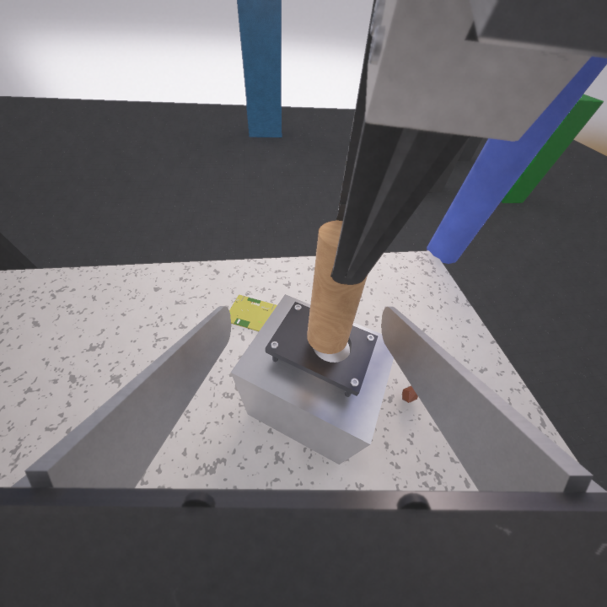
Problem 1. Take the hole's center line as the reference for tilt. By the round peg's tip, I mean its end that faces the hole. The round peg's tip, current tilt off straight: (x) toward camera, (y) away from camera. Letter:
x

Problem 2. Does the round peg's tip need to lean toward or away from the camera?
It needs to lean away from the camera.

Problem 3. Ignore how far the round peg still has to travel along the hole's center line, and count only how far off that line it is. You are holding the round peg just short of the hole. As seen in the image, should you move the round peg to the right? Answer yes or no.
Yes

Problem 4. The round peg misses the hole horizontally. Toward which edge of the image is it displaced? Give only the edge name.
left

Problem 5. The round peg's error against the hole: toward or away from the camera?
Toward

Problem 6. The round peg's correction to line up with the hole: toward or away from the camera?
Away

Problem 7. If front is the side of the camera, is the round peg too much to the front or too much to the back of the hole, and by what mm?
Too much to the front, 2.6 mm.

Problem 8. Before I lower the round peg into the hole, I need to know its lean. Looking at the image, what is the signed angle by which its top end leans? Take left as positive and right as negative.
2.5°
